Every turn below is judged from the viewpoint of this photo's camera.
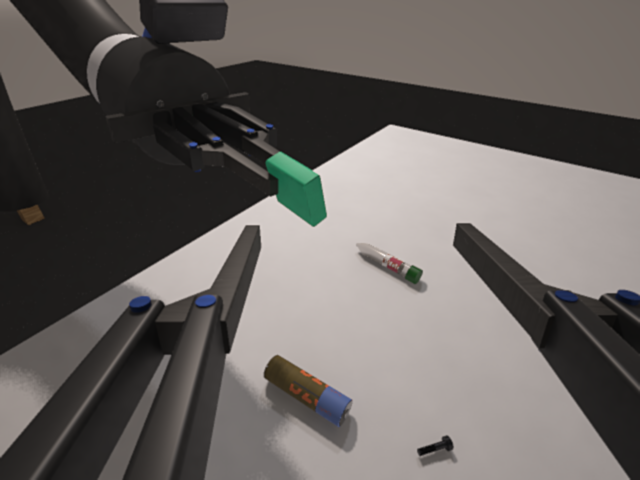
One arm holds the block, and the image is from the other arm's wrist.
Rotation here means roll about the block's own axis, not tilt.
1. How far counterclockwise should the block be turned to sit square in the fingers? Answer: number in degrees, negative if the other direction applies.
-17
